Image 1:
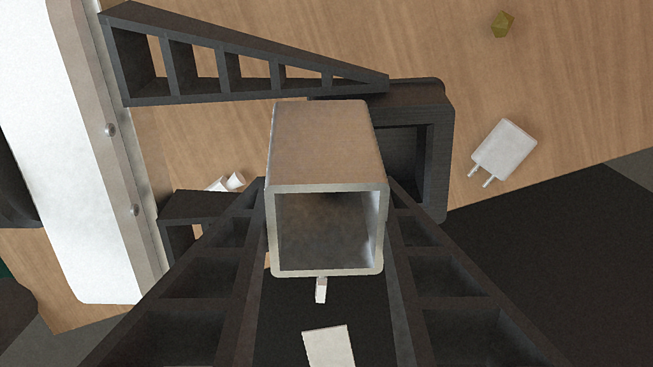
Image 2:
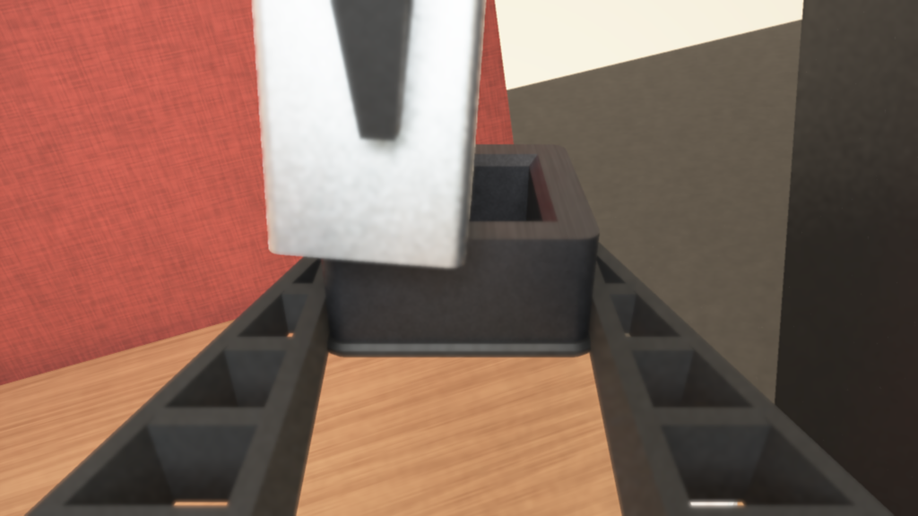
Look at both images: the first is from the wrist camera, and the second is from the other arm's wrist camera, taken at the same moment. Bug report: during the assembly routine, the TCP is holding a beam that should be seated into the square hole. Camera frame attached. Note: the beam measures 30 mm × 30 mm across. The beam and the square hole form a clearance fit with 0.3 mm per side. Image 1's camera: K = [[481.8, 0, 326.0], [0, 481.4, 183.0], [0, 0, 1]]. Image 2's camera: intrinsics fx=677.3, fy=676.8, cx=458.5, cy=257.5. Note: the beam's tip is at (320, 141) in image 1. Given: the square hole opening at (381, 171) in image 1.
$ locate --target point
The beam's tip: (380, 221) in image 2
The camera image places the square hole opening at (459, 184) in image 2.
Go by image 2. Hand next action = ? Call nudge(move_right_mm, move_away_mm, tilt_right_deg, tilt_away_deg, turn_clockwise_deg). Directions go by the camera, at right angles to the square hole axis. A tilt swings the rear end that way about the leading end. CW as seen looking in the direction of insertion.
nudge(14.6, 19.9, -4, -2, -3)
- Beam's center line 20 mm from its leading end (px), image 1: (322, 174)
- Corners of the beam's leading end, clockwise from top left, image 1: (272, 101), (367, 99), (363, 178), (278, 180)
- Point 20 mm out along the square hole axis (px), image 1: (388, 202)
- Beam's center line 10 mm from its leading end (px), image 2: (380, 165)
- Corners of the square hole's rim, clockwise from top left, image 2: (388, 157), (529, 157), (545, 216), (372, 216)
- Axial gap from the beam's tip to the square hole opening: 1.6 mm
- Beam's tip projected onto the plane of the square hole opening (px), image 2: (380, 230)
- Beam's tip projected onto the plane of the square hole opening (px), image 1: (320, 139)
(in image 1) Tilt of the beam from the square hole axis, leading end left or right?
Left
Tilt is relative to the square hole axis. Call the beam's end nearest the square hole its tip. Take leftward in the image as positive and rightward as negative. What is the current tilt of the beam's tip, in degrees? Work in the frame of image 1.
1.9°
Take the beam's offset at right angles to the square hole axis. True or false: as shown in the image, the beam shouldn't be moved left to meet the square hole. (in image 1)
True
